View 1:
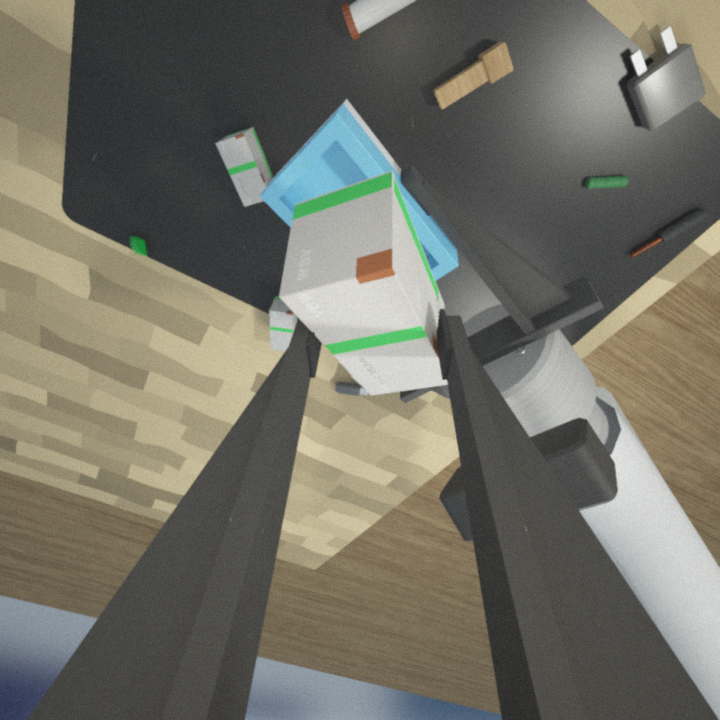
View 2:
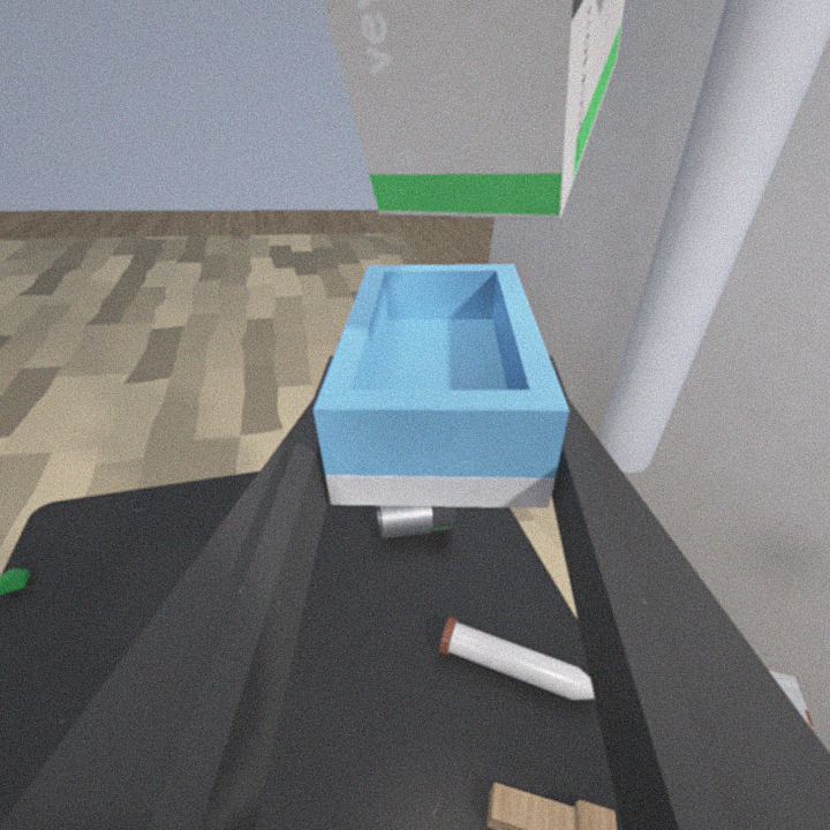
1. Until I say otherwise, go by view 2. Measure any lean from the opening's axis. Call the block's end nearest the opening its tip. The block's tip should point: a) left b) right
a

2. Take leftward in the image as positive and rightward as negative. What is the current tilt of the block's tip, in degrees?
-8°

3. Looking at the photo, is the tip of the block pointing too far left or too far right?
It's pointing too far right.

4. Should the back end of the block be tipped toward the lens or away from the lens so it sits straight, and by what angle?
Away from the lens, 17°

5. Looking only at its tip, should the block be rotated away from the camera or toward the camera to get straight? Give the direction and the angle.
Toward the camera, 17°

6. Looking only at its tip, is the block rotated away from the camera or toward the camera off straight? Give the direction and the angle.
Away from the camera, 17°

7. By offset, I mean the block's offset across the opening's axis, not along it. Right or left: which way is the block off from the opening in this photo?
It's off to the right.

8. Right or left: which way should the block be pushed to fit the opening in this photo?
It should be pushed to the left.

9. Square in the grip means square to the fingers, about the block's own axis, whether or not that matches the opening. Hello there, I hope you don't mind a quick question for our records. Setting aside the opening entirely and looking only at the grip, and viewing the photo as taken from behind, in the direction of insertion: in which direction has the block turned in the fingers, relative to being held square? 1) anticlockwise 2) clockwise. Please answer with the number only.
1

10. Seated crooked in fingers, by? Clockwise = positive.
-21°

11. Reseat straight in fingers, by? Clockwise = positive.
+21°

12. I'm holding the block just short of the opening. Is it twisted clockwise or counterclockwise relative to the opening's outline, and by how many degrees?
Clockwise, 21 degrees.

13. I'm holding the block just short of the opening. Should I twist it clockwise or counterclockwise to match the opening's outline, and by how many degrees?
Counterclockwise, 21 degrees.

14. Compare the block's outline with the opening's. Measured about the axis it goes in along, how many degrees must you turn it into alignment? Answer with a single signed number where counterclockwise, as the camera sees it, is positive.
+21 degrees
